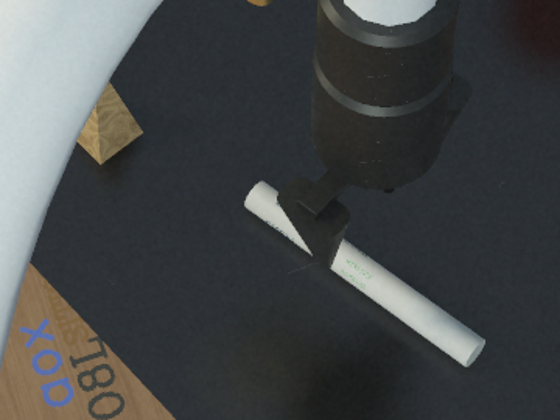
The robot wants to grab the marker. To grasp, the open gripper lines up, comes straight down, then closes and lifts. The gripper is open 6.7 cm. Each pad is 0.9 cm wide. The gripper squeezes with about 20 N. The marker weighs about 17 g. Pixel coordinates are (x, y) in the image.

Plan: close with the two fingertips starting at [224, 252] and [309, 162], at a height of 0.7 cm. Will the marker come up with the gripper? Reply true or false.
true
